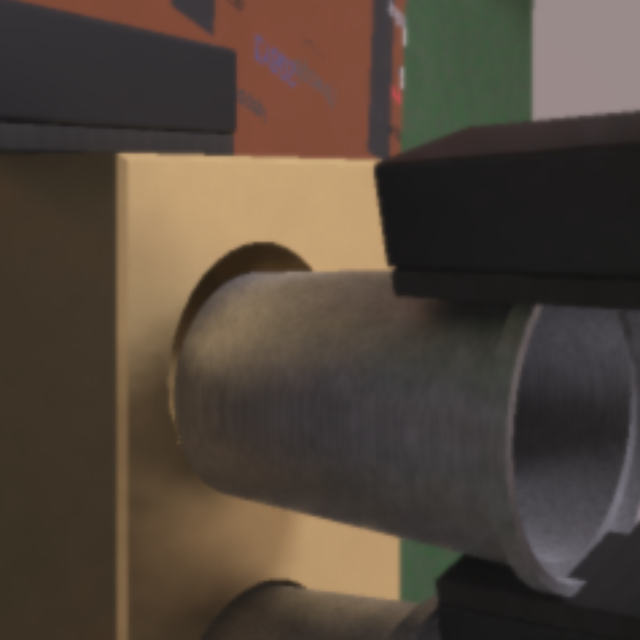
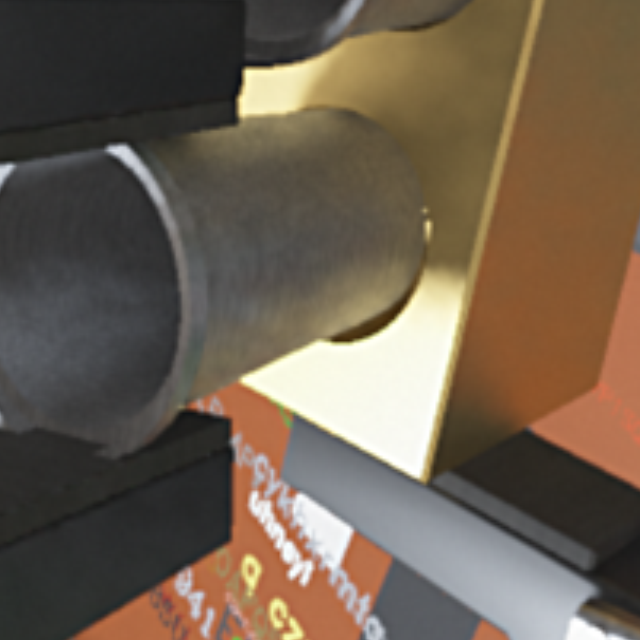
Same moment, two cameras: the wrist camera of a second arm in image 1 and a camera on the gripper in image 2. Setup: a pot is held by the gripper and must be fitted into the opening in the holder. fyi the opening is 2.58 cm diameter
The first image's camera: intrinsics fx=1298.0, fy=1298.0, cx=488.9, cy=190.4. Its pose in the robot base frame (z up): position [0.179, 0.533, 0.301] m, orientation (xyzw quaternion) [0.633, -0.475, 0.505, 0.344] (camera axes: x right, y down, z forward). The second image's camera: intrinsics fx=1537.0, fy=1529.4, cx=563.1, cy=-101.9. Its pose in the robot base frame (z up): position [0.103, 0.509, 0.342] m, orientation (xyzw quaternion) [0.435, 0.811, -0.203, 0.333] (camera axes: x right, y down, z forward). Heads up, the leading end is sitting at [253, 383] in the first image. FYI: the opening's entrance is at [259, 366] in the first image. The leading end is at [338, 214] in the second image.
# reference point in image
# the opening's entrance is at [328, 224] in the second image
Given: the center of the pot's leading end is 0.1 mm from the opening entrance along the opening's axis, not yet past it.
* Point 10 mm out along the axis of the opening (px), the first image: [336, 374]
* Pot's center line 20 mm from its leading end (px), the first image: [415, 400]
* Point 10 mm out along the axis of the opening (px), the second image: [267, 241]
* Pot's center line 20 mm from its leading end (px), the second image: [209, 248]
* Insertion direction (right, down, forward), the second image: [0.49, 0.01, 0.87]
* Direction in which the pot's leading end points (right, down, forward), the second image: [0.49, 0.01, 0.87]
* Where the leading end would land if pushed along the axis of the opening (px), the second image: [339, 213]
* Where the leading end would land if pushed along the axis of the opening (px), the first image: [252, 383]
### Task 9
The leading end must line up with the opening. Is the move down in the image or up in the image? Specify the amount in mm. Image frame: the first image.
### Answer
1.8 mm up
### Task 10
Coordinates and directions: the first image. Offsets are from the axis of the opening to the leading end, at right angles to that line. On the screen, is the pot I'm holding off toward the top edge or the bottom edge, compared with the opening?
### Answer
bottom
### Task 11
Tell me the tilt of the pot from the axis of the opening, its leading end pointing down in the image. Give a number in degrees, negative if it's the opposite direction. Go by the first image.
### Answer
0
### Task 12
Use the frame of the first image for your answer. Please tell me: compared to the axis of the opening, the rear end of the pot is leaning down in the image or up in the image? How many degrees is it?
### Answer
0°
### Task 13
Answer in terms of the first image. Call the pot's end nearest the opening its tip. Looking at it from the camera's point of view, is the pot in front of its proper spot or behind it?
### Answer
front
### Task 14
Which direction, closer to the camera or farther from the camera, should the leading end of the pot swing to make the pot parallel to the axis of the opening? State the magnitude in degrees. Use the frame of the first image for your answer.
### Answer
0°
